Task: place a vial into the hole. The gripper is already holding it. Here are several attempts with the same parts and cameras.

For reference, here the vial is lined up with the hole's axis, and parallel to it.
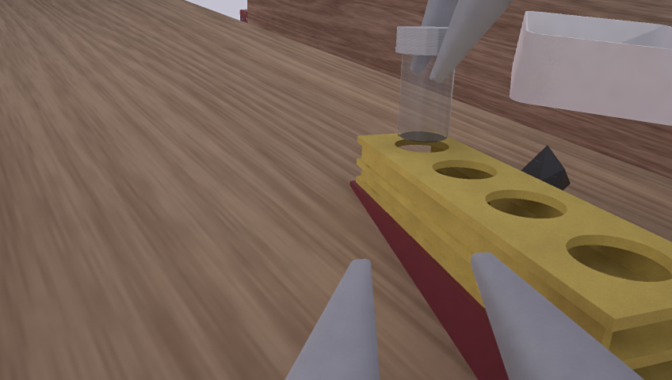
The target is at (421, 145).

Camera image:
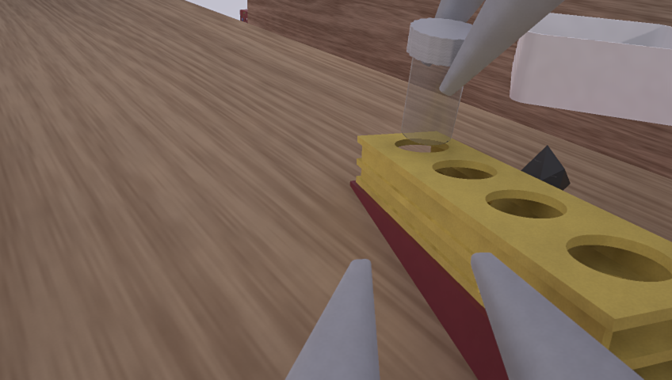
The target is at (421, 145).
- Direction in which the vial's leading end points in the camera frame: [-0.06, 0.82, 0.57]

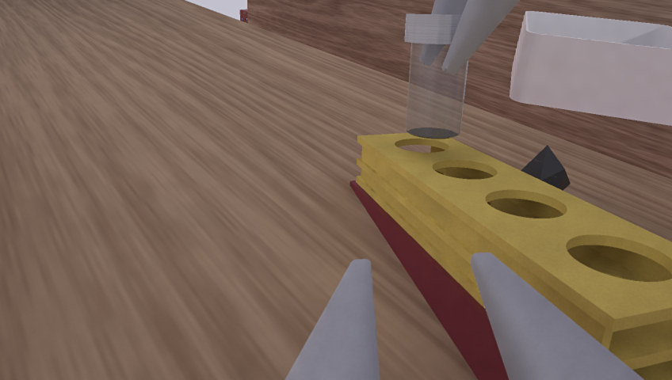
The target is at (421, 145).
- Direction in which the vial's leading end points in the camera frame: [-0.02, 0.94, 0.35]

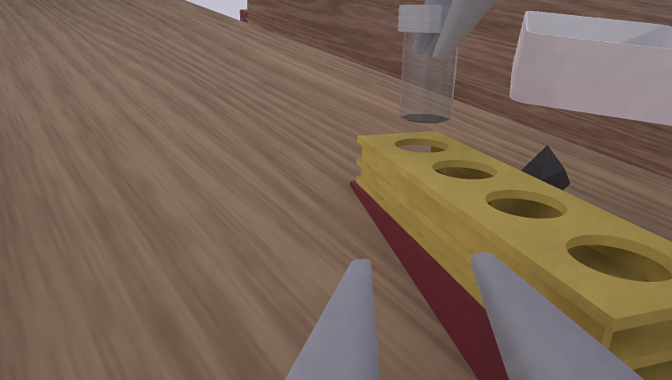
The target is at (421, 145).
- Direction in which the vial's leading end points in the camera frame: [-0.02, 0.94, 0.35]

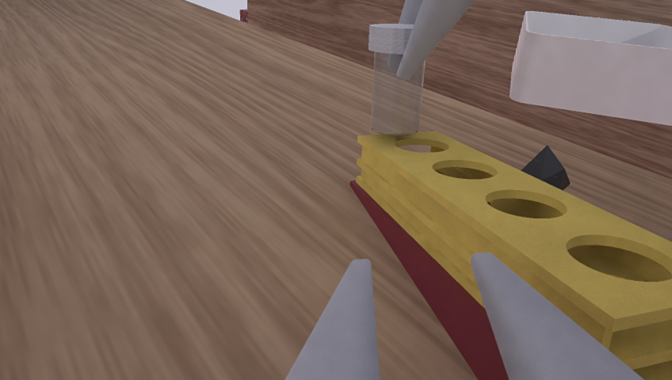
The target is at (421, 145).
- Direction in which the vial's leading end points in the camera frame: [-0.02, 0.92, 0.39]

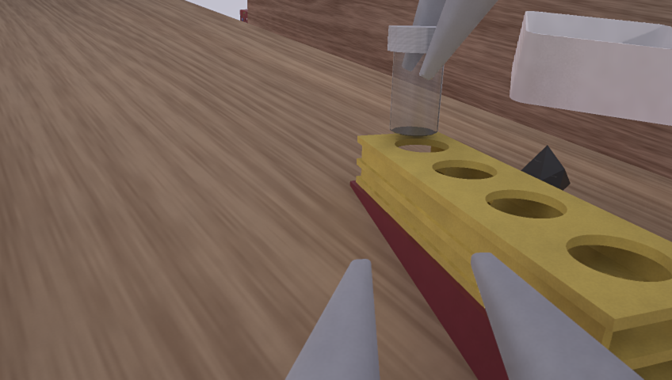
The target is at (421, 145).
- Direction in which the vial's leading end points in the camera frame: [-0.02, 0.94, 0.35]

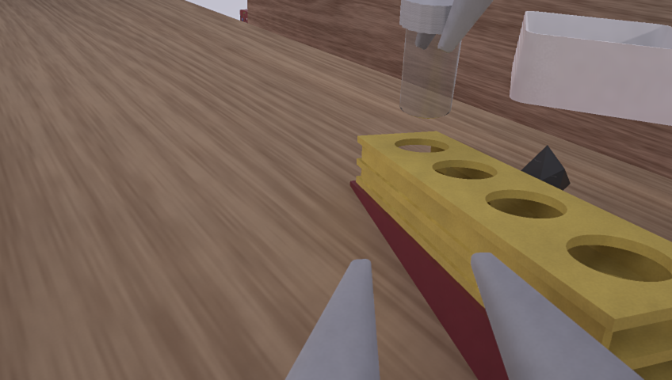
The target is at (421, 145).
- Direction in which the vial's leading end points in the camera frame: [0.00, 0.83, 0.56]

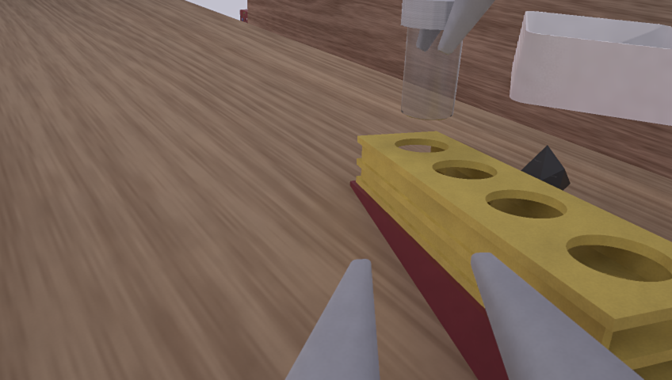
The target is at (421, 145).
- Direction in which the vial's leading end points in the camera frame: [-0.02, 0.90, 0.43]
